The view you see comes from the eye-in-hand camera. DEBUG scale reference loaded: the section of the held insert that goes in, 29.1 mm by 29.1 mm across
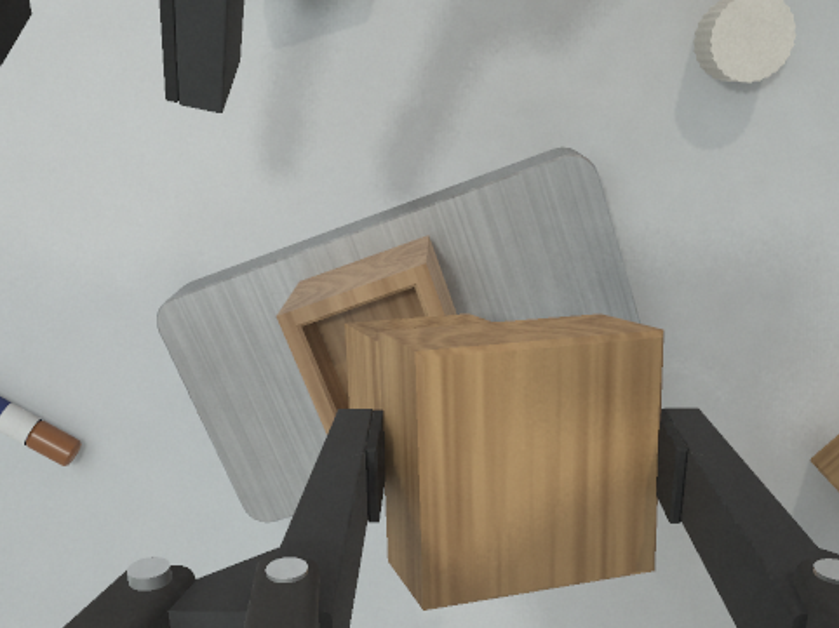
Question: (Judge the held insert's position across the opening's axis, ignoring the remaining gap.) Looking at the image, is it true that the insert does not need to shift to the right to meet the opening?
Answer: Yes
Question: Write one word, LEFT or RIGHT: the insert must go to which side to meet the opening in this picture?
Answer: LEFT
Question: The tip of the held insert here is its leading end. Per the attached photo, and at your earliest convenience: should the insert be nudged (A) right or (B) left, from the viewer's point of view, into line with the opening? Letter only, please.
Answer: B
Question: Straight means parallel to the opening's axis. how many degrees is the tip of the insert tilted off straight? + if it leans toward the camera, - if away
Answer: -11°
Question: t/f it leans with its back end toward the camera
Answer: true
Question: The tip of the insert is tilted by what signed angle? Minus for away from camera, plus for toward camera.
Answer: -11°
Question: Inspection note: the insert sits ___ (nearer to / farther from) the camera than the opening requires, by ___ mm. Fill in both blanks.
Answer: Nearer to, 2 mm
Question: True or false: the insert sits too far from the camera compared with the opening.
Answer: False
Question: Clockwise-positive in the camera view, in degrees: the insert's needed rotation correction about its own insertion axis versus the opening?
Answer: -19°
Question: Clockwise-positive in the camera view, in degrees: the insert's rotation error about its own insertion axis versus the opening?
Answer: 19°
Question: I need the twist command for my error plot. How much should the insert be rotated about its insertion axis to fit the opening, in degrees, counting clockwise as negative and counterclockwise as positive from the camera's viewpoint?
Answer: 19°
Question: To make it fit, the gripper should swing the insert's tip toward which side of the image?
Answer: Right
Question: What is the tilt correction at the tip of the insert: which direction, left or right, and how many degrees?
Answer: Right, 18°
